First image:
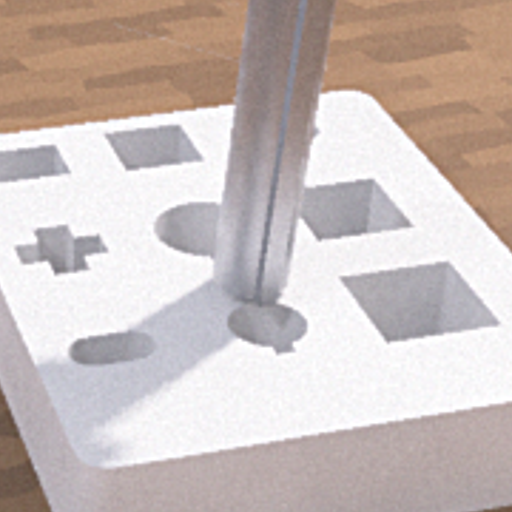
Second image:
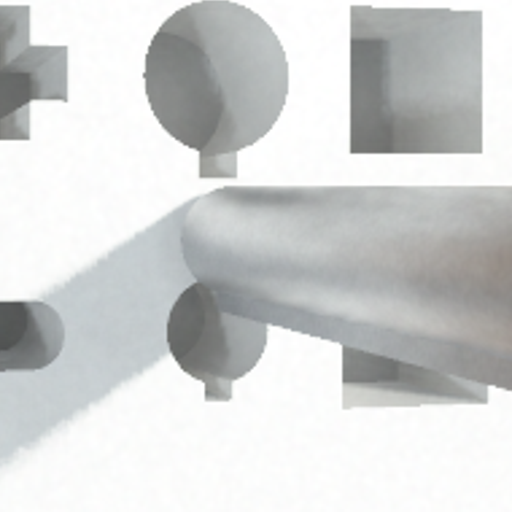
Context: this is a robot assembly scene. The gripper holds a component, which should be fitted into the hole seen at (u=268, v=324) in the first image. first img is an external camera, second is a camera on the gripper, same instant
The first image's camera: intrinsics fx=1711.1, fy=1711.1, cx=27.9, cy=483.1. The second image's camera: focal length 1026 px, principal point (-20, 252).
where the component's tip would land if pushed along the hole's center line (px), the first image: (249, 287)
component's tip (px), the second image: (231, 239)
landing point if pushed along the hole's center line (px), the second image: (224, 239)
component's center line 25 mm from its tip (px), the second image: (302, 247)
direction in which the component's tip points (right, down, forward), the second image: [-0.21, -0.06, 0.98]
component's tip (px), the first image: (250, 276)
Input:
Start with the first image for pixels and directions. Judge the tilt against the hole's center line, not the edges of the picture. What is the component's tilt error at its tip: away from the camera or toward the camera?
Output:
The tip is off by 1.7° away from the camera.
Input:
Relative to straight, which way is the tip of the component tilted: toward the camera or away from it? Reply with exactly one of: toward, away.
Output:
away
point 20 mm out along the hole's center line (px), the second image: (266, 341)
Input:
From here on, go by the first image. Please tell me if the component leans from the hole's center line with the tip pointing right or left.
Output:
left
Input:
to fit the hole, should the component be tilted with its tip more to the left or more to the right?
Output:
right
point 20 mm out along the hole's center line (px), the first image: (274, 254)
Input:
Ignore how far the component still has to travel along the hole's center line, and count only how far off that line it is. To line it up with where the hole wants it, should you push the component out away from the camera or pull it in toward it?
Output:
Pull in
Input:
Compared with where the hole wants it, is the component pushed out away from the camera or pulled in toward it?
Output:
Pushed out
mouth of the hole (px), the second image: (218, 330)
